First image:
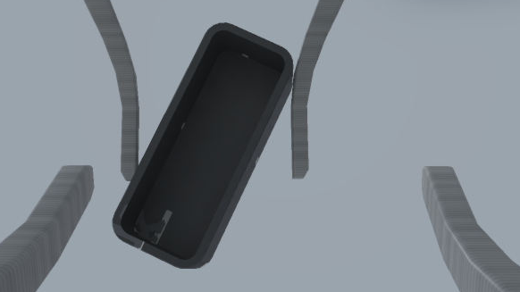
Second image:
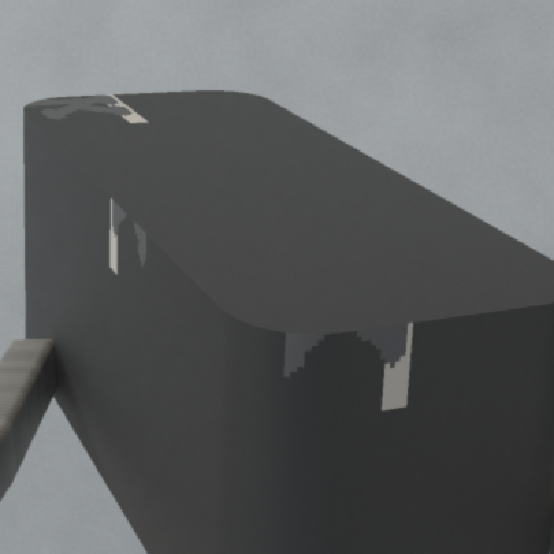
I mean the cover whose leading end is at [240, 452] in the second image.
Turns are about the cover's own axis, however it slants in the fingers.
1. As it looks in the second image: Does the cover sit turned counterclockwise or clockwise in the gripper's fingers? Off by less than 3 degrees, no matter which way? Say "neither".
counterclockwise
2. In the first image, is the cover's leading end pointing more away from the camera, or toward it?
toward
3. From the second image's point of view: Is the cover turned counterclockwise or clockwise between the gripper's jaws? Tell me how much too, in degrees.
counterclockwise, 26 degrees
